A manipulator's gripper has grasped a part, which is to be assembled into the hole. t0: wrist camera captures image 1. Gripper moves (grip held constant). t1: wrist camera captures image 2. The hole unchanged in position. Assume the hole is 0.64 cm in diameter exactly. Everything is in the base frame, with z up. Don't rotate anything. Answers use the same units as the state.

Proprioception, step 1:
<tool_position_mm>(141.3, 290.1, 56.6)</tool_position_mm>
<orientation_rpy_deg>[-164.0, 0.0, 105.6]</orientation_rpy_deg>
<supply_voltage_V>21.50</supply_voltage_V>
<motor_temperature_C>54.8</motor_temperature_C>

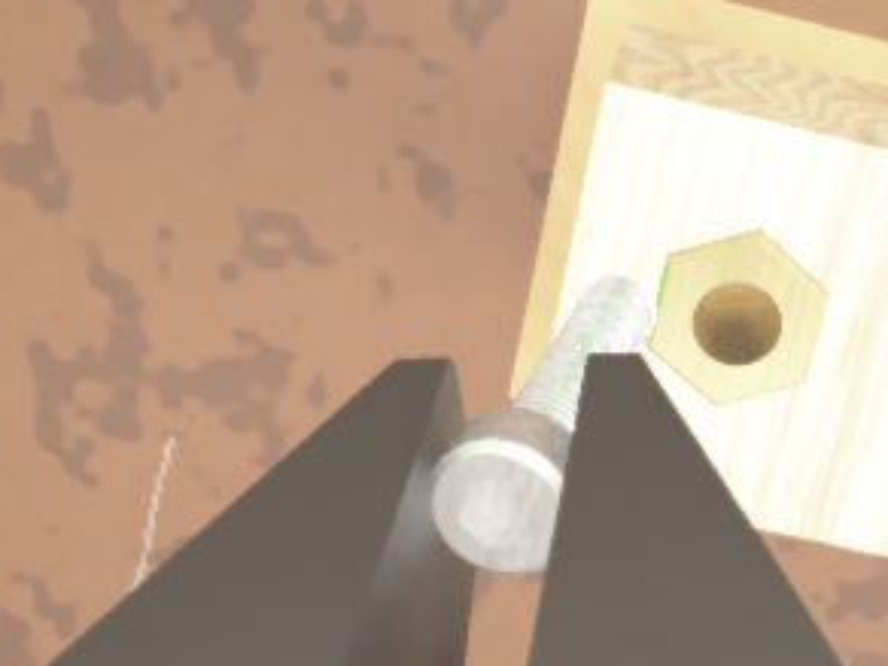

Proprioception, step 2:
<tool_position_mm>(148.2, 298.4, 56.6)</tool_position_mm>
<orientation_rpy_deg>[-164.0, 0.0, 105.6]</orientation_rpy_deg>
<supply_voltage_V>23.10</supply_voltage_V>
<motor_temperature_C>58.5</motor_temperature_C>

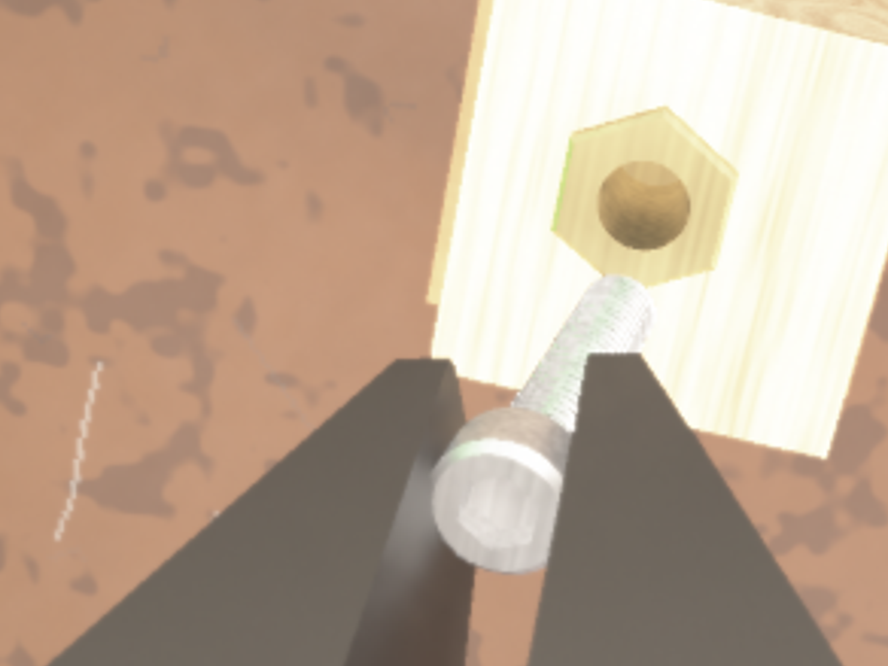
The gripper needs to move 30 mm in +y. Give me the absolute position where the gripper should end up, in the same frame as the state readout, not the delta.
(148.2, 328.4, 56.6)
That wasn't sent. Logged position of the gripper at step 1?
(141.3, 290.1, 56.6)
